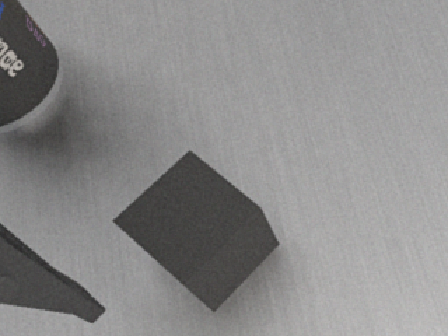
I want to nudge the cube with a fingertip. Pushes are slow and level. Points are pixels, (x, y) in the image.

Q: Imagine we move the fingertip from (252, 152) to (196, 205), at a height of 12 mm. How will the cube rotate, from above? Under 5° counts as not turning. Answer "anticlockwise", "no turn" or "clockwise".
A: anticlockwise
